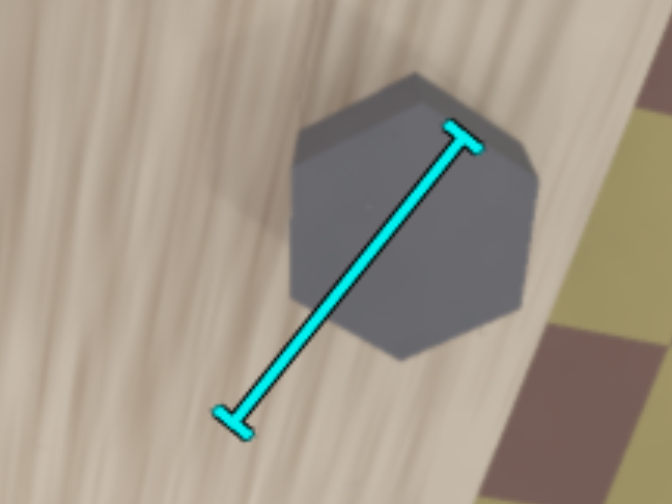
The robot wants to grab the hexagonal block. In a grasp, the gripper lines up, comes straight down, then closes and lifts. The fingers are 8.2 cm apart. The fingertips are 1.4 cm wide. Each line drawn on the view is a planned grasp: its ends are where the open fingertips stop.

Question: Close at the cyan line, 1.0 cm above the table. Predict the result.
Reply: A finger hits the hexagonal block on the way in.
